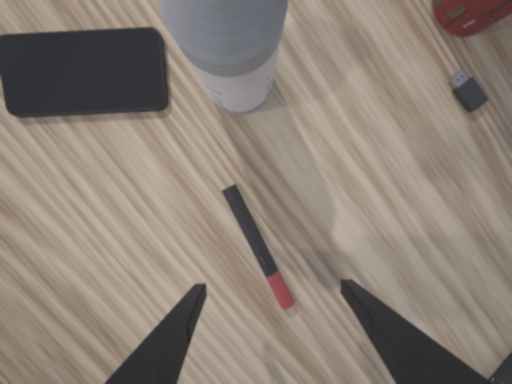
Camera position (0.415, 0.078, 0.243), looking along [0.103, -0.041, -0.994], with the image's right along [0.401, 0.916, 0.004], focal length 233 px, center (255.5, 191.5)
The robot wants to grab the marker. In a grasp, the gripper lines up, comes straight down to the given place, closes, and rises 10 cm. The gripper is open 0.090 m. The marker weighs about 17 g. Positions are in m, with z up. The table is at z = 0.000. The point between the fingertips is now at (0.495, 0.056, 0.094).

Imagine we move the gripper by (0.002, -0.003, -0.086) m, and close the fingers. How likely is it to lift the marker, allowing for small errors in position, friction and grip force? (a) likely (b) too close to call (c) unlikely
b

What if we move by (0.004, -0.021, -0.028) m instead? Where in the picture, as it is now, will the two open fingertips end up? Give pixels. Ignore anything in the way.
(192, 285) and (305, 282)

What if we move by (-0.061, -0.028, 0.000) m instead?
(128, 224) and (266, 220)

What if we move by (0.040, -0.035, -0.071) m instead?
(206, 300) and (296, 297)

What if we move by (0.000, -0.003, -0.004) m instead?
(203, 288) and (333, 284)
